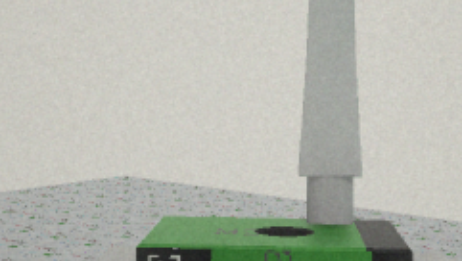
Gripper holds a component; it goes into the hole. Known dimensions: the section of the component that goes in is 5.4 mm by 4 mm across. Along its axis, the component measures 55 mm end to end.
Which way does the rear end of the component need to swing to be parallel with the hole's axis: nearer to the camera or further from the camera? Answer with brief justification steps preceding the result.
If it were straight, the component would be seen about 79° from end-on
It's seen about 88° from end-on
Its rear end leans 88 - 79 = 9° further from the camera, so its tip points nearer to the camera
Answer: nearer
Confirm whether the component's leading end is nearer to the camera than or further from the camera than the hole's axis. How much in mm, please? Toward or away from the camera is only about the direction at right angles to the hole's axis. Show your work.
Tip at x=329, y=223, hole at x=284, y=231
Gap along the axis ≈ 0.4 mm
Pushed straight in, it lands at x=329, y=227
Its miss has a component of 5.3 px further from the camera
Scale that way ≈ 1.86 px/mm
Offset = 5.3 / 1.86 = 2.8 mm
Answer: further, 2.8 mm
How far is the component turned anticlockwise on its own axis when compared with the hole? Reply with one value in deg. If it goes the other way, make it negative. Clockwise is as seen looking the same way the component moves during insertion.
-4
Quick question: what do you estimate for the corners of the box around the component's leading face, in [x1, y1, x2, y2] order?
[306, 223, 353, 224]
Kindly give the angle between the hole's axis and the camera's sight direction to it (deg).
78 degrees
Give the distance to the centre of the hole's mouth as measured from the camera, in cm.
8.1 cm
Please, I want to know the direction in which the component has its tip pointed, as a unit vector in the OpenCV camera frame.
[-0.02, 0.98, -0.17]
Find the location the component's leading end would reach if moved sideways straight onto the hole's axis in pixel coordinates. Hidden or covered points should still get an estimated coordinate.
x=284, y=227
